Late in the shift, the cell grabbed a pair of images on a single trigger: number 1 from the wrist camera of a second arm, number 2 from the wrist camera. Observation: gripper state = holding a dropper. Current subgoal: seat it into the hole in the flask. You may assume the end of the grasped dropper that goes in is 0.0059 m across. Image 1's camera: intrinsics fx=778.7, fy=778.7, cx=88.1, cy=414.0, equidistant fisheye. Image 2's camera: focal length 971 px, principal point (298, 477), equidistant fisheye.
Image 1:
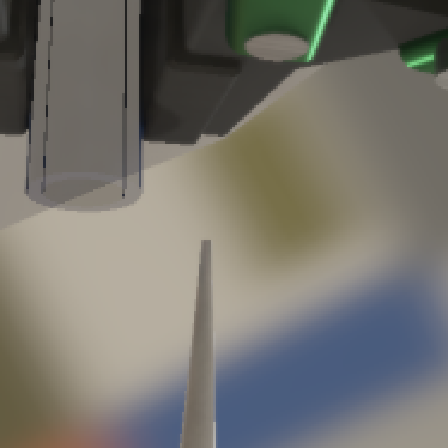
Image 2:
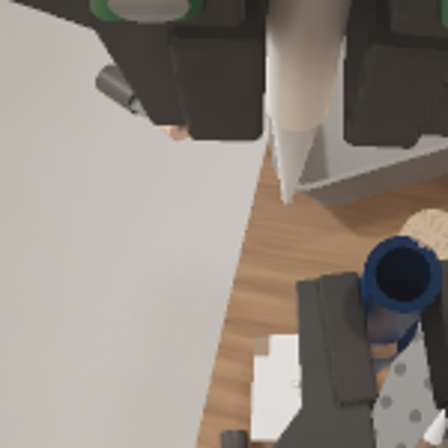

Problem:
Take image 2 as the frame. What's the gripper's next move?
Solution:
Swing the dropper's rear end 2° left, pivoting on its tip. Shift the dropper 17 mm right and 11 mm down in the image. Then push it straight in.
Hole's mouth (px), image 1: (83, 193)
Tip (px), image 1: (206, 240)
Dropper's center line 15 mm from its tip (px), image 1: (201, 365)
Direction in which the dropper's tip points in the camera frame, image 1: [0.06, -1.00, 0.08]
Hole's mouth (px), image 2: (403, 274)
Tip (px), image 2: (286, 200)
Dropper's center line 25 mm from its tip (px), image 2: (292, 147)
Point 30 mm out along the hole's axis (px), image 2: (431, 226)
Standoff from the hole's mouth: 0 mm
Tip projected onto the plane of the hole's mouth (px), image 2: (286, 200)
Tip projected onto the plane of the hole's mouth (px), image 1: (206, 239)

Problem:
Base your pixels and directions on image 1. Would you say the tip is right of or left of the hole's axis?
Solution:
Right

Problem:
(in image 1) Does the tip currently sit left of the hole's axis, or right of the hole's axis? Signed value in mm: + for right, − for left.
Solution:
13
